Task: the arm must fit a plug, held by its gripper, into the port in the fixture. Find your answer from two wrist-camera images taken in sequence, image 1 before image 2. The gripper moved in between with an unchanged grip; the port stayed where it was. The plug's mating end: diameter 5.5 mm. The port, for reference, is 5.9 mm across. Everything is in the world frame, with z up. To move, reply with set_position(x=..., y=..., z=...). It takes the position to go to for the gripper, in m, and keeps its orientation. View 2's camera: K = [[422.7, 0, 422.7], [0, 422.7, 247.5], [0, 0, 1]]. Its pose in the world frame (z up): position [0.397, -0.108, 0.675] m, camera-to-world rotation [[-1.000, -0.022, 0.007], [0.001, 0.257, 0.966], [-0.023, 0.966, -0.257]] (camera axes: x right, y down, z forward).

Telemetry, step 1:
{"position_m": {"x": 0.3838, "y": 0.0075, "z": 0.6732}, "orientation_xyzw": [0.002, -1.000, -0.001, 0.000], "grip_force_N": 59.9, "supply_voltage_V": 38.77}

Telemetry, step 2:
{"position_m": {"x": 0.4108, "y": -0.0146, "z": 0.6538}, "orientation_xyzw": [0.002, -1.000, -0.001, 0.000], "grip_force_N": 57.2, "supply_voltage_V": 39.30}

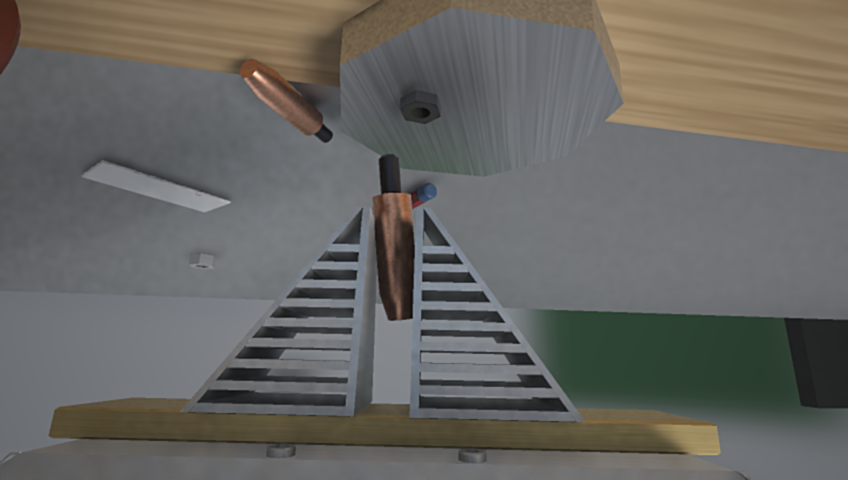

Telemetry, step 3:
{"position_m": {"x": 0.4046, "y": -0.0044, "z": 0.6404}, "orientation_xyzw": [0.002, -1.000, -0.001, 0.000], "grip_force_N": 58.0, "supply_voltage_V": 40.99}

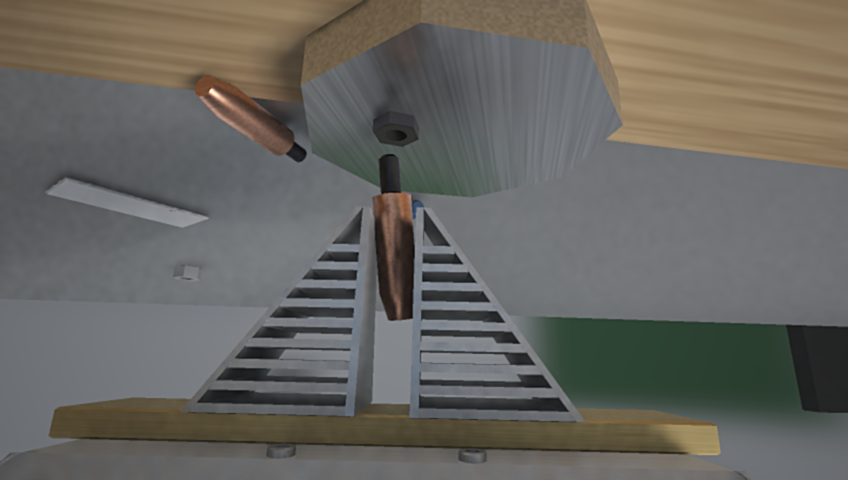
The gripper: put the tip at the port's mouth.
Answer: set_position(x=0.4028, y=-0.0048, z=0.6345)
